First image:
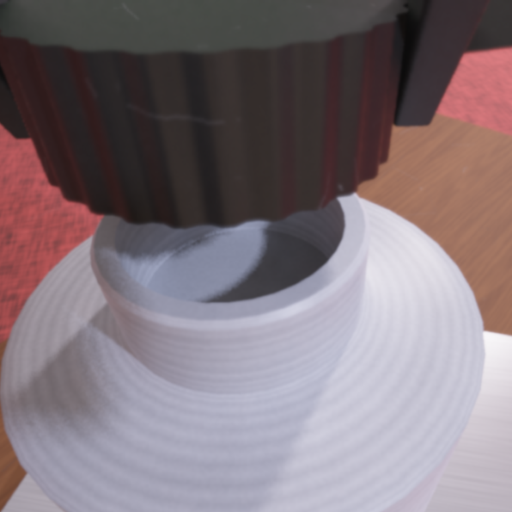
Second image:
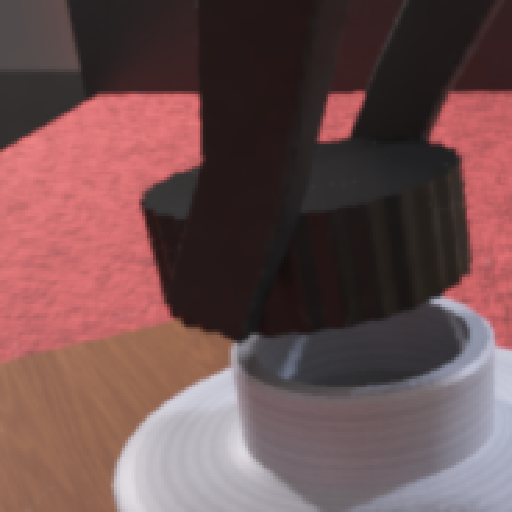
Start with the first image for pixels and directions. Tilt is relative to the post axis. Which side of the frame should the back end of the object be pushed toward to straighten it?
Left
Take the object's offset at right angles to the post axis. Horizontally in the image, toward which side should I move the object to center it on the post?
The left.
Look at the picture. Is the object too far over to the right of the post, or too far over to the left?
right
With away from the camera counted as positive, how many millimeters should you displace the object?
-6.9 mm
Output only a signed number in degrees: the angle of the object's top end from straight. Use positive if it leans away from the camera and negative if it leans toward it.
4.6
